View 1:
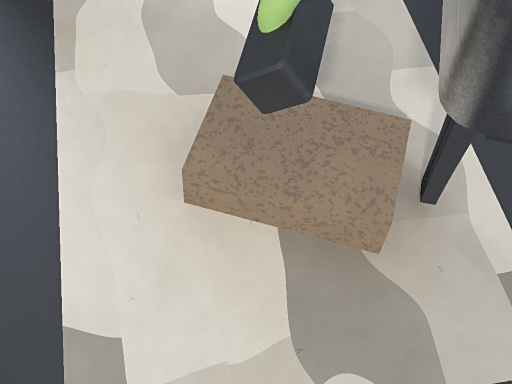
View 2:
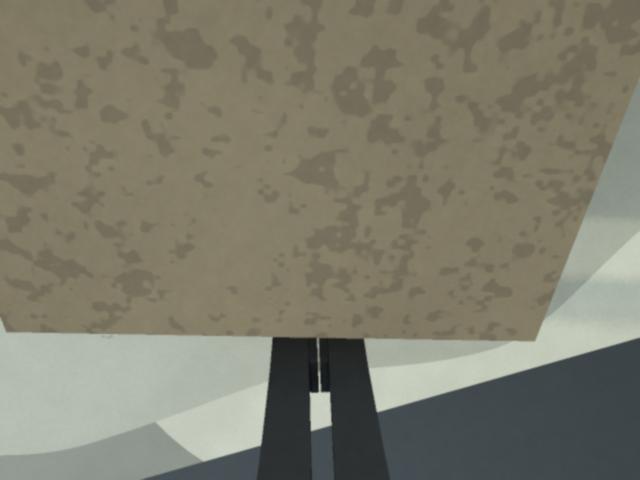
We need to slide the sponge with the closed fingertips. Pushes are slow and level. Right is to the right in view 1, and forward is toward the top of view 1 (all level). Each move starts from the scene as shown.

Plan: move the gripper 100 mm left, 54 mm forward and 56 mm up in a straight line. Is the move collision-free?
No.

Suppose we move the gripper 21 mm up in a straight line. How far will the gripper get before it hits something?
All the way

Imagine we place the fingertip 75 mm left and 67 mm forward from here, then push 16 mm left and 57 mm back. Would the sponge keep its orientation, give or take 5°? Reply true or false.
false

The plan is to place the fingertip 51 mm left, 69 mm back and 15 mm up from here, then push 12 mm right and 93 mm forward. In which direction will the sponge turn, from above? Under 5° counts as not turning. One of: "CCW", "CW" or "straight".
CCW

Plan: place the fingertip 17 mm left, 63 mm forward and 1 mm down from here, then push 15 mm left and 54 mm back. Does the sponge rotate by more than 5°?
Yes.

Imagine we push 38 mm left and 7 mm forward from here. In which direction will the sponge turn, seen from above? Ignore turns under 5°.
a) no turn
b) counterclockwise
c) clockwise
a

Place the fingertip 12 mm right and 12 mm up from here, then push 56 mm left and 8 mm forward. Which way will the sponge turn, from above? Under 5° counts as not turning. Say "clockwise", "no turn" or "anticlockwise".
no turn

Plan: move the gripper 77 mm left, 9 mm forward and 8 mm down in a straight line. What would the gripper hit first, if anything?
The sponge

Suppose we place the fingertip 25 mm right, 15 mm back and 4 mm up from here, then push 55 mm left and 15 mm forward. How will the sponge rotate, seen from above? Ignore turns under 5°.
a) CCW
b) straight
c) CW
b
